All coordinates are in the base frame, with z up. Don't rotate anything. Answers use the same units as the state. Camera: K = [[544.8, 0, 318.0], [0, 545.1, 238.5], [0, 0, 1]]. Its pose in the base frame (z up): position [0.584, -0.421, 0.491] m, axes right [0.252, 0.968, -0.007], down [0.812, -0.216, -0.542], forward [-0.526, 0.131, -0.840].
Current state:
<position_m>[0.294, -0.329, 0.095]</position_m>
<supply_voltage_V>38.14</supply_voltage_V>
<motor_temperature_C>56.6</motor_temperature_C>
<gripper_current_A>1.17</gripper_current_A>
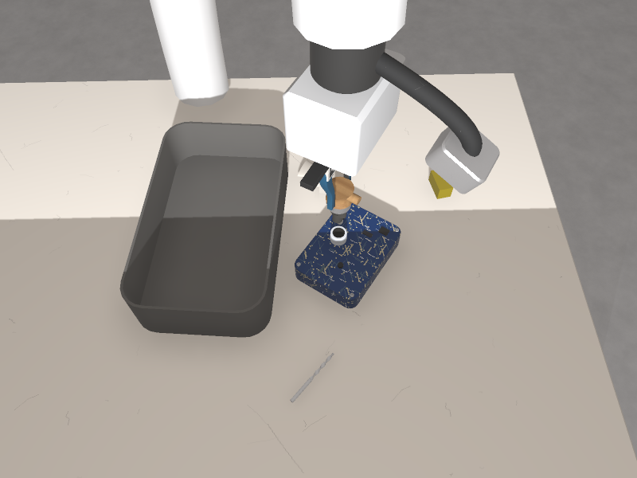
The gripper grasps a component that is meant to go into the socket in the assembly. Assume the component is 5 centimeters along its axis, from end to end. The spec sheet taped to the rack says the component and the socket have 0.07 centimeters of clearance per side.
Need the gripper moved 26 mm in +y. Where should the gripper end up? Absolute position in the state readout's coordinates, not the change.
[0.294, -0.303, 0.095]

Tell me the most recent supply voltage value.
38.14 V
